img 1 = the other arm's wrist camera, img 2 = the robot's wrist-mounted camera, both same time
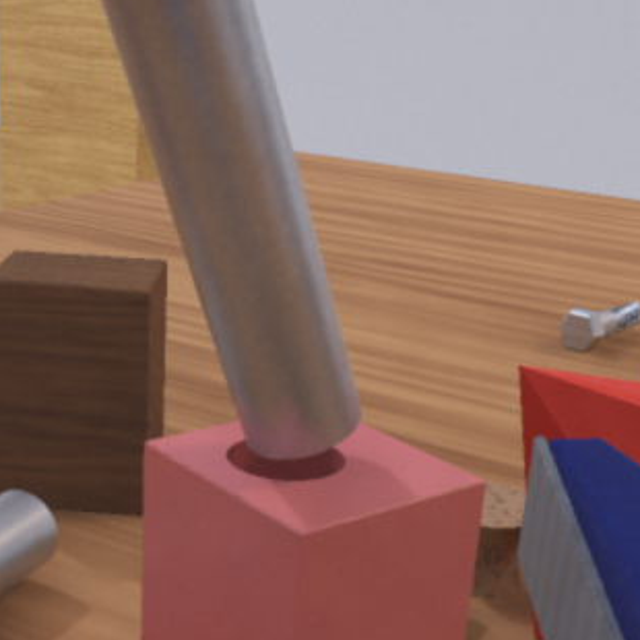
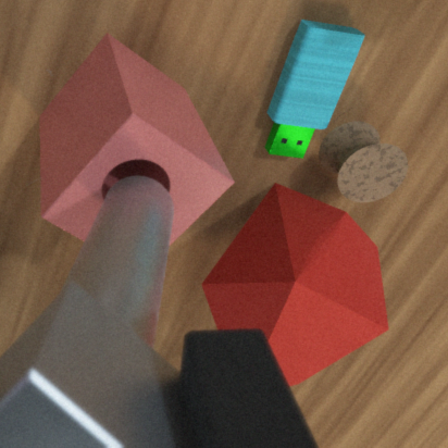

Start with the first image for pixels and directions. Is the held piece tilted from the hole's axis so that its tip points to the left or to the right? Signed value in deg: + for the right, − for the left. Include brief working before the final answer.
Tip at x=303, y=423
50 mm back along its center line: x=195, y=58
If it were straight, that would be at x=331, y=26
The difference has a component of 130.5 px to the left
At about 8.71 px/mm, that's 130.5 / 8.71 = 15.0 mm
Its back end leans asin(15.0 / 50) = 17° that way, so its tip points to the right
Answer: 17

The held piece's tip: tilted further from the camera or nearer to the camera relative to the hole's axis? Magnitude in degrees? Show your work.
If it were straight, the held piece would be seen about 70° from end-on
It's seen about 58° from end-on
Its back end leans 70 - 58 = 12° nearer to the camera, so its tip points further from the camera
Answer: 12 degrees further

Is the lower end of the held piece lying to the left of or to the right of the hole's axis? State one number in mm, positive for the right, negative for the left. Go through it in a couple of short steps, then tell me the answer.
Tip at x=303, y=423, hole at x=285, y=457
Gap along the axis ≈ 5.1 mm
Pushed straight in, it lands at x=300, y=459
Its miss has a component of 15.0 px to the right
Scale that way ≈ 7.4 px/mm
Offset = 15.0 / 7.4 = 2.0 mm
Answer: 2.0

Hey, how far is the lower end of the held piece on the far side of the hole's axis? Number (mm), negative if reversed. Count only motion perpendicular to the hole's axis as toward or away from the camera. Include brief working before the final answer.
The first image: tip at x=303, y=423, hole at x=285, y=457
The second image: tip at x=138, y=209, hole at x=135, y=188
Let g be the gap along the axis, d the offset away from the first image's camera, and s the offset to the right in the first image
s ≈ 2.0 mm
In the first image it looks 4.6 mm out along the axis: 0.93 g + 0.37 d = 4.6
In the second image it looks -0.6 mm across the axis (right is positive): 1.0 d - 0.04 s = -0.6
Solving: g = 5.2 mm, d = -0.5 mm
Answer: -0.5
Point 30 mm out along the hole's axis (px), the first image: x=300, y=236
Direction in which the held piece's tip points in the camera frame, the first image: [0.27, 0.79, 0.55]
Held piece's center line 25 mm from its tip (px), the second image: x=123, y=257
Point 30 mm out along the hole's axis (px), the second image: x=159, y=278
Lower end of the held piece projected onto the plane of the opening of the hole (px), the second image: x=135, y=195

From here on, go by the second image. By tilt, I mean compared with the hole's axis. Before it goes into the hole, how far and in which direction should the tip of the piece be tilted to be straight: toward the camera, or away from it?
18° toward the camera

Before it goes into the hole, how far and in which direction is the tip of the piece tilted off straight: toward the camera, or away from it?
18° away from the camera
